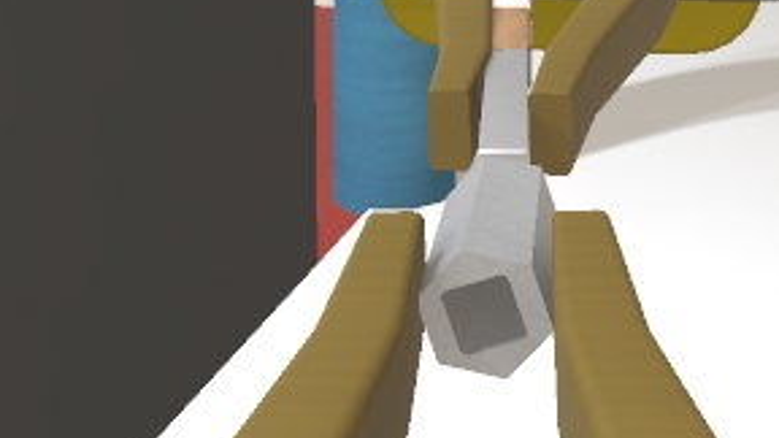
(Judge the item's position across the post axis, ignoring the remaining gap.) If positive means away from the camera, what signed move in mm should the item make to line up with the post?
-1.6 mm
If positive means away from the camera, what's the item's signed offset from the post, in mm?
+1.6 mm
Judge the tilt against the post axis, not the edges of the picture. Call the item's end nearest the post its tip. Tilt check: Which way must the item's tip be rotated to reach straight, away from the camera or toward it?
The tip must be rotated 5.6° toward the camera.
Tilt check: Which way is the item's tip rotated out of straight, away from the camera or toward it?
The tip is rotated 5.6° away from the camera.
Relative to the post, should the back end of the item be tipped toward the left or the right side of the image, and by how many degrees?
Toward the right side, 2.8 degrees
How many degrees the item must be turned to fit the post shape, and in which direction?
17.7° clockwise
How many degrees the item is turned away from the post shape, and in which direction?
17.7° counterclockwise
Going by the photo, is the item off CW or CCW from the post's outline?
It's off 17.7° CCW.
